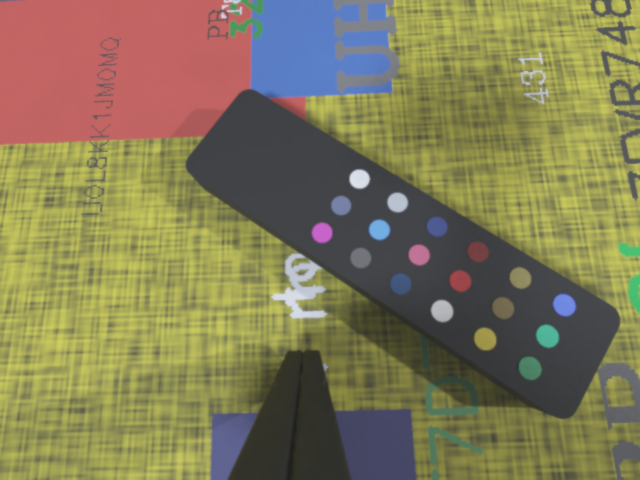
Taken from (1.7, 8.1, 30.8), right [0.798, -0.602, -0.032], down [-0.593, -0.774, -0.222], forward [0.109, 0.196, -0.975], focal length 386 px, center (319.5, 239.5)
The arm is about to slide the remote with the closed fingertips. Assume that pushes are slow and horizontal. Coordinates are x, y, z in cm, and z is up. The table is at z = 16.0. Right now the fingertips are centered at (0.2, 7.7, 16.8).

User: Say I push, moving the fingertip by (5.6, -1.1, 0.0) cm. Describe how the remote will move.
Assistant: It slides, and turns counterclockwise by about 15° (seen from above).
